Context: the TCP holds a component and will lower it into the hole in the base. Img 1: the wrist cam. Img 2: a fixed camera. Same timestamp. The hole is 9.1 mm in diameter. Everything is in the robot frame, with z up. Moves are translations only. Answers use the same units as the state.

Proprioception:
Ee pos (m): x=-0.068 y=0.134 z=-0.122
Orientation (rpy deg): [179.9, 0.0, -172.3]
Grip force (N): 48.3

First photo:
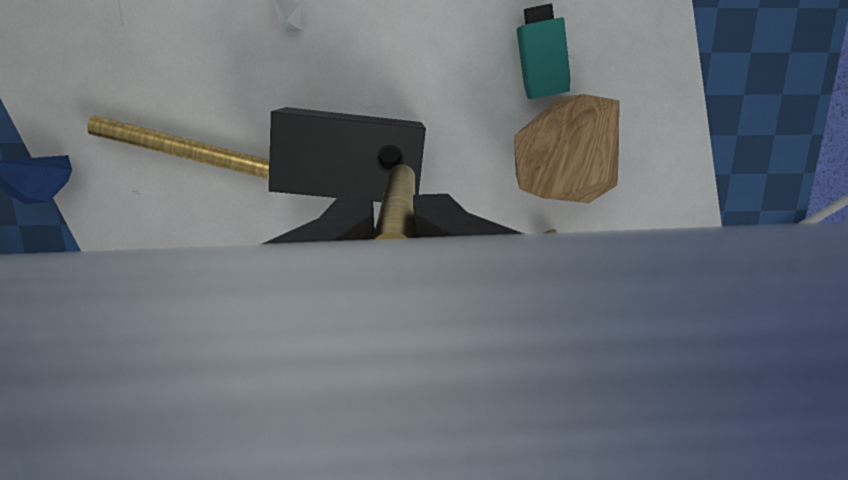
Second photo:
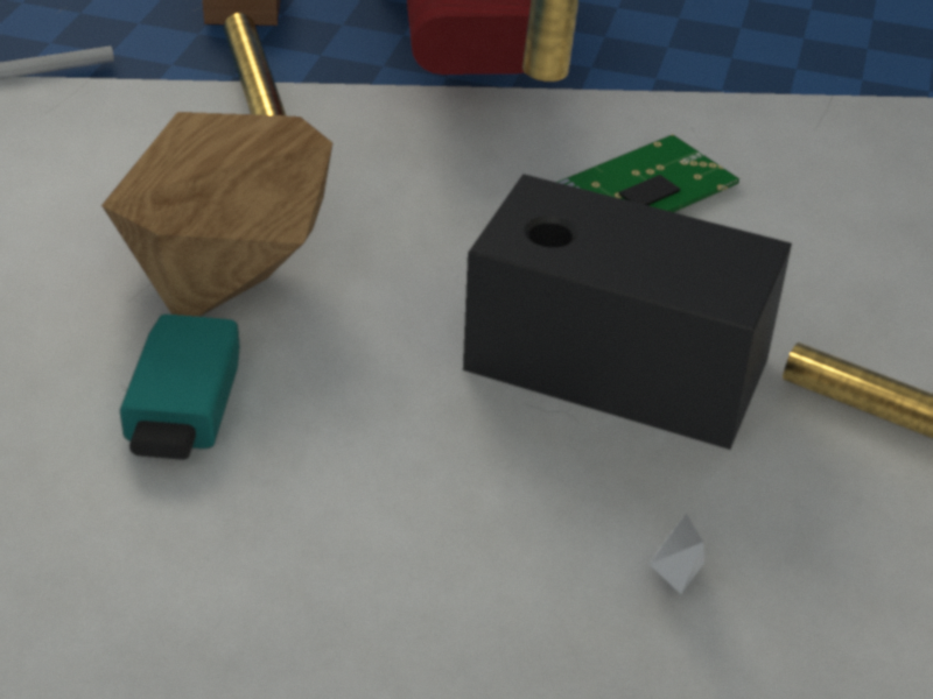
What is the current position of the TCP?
x=-0.068 y=0.134 z=-0.122

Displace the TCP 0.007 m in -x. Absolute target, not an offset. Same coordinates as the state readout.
x=-0.075 y=0.134 z=-0.122
